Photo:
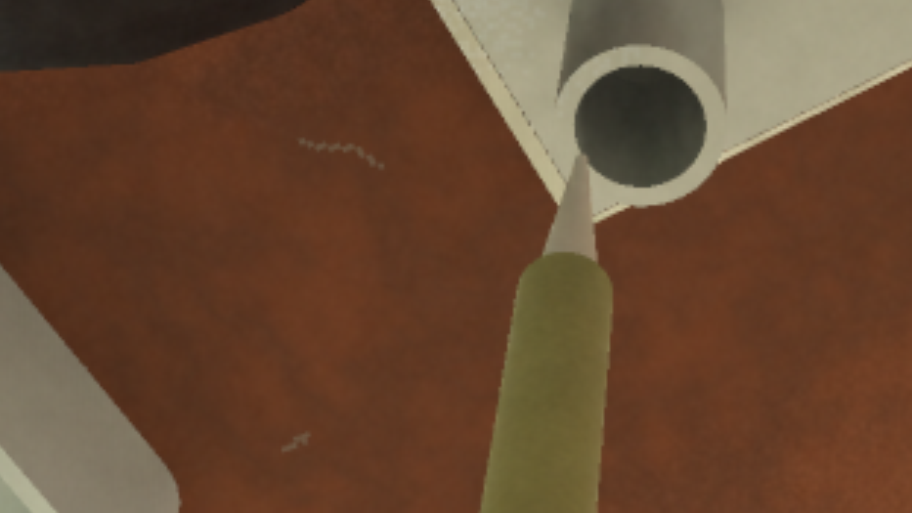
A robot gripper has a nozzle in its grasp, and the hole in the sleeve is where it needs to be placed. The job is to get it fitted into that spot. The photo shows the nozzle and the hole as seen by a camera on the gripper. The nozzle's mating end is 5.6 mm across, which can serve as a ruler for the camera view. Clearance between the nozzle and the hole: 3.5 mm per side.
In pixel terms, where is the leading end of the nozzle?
(581, 159)
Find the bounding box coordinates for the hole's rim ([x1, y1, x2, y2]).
[574, 65, 706, 187]
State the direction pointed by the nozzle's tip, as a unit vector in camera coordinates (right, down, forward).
[0.02, -0.42, 0.91]
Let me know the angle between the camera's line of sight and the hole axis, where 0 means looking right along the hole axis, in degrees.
23
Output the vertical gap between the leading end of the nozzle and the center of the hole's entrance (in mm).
4
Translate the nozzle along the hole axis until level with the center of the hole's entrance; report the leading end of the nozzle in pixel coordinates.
(583, 143)
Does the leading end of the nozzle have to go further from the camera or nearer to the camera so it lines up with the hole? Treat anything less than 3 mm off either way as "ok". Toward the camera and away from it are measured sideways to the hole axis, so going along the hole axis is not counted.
ok
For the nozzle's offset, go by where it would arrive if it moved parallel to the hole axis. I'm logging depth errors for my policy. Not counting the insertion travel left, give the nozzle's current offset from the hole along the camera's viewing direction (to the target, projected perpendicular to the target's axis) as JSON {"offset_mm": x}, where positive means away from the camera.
{"offset_mm": 2}
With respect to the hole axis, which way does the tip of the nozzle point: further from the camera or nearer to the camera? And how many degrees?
0 deg
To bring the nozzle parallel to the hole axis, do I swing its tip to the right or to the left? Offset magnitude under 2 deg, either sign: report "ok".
ok
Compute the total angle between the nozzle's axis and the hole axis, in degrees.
0
